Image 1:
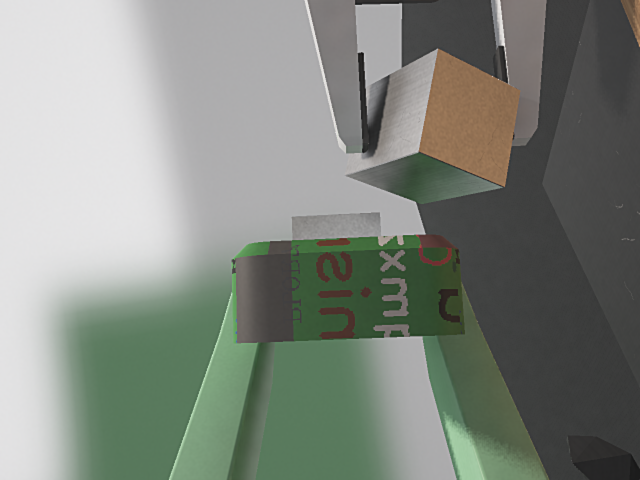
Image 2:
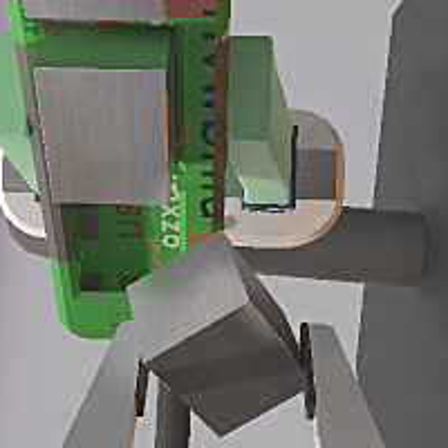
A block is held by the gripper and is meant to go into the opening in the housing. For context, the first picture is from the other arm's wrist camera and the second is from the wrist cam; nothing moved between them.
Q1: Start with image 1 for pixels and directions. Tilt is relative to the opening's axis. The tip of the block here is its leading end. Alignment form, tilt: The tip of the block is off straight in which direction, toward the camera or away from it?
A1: The tip is off straight by 4.3° toward the camera.
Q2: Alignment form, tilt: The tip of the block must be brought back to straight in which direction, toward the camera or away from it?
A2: The tip must be brought back 4.3° away from the camera.
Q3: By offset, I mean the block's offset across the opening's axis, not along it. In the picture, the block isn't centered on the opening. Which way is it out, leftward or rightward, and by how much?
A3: Rightward, 17.9 mm
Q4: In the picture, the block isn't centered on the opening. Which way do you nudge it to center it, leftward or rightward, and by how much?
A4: Leftward, 17.9 mm
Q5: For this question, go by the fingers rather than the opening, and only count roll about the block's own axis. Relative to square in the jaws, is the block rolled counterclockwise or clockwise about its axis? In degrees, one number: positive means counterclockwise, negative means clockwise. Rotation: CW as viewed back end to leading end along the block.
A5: 30.2
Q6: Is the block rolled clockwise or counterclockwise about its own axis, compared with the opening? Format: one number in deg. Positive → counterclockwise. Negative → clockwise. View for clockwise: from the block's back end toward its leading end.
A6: 30.5
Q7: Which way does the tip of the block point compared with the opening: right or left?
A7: Left
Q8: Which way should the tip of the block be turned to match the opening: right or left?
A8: Right
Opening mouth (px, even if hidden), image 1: [336, 258]
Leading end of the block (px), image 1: [420, 181]
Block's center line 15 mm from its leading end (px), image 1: [432, 114]
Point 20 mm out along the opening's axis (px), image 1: [332, 162]
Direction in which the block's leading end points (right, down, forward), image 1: [-0.21, 0.96, -0.19]
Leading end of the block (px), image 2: [208, 300]
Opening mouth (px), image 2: [125, 248]
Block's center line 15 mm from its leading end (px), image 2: [225, 352]
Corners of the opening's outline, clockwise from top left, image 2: [64, 192], [178, 196], [180, 298], [78, 295]
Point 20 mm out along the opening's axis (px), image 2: [114, 315]
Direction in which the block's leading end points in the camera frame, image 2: [-0.22, -0.62, 0.75]
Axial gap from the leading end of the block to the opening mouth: 15.1 mm
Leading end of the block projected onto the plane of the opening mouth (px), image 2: [210, 250]
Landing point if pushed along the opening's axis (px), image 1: [424, 254]
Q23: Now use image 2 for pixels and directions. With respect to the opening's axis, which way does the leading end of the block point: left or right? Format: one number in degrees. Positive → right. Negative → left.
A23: -13.6
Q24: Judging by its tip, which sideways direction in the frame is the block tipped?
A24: Left
